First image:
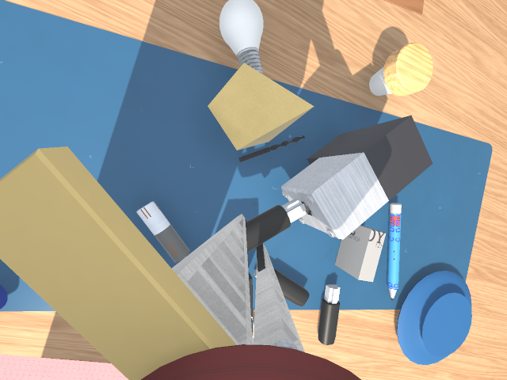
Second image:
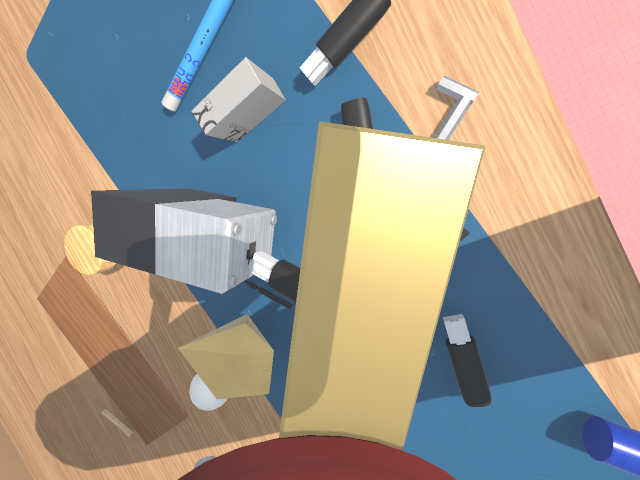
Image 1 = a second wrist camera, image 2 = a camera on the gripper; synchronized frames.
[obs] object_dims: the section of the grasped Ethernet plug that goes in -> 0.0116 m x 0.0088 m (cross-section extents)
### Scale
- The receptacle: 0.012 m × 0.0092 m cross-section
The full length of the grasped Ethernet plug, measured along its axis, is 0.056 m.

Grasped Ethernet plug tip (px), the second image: (255, 261)
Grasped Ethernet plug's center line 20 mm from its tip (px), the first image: (277, 219)
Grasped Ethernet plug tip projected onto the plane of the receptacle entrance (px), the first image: (303, 203)
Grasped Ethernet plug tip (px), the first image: (300, 206)
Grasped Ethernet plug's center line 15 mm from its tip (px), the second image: (276, 273)
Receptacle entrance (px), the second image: (252, 252)

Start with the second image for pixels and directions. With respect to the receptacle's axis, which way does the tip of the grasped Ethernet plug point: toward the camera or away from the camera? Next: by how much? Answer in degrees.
3 degrees away

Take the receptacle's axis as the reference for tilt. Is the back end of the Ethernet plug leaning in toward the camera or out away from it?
toward
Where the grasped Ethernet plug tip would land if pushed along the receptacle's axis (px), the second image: (250, 260)

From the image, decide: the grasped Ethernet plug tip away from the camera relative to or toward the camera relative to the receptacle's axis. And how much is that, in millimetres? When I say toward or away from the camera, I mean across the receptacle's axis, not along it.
0.8 mm away
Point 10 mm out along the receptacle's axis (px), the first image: (295, 216)
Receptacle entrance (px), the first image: (305, 208)

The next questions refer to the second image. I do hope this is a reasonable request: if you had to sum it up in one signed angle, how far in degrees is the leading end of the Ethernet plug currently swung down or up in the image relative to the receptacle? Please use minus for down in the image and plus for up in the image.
+13°

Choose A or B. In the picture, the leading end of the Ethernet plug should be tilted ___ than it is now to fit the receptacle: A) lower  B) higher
A
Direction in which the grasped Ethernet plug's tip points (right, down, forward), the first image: [0.85, -0.42, 0.33]

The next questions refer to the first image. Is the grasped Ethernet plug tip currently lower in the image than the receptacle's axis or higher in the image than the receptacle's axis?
Higher

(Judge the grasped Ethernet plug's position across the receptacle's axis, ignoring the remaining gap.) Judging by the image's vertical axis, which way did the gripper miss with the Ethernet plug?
Up

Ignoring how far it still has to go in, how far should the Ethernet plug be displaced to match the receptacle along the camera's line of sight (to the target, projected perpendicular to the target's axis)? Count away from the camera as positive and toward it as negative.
+2.4 mm

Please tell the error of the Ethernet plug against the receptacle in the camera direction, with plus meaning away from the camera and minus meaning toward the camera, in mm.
-2.4 mm
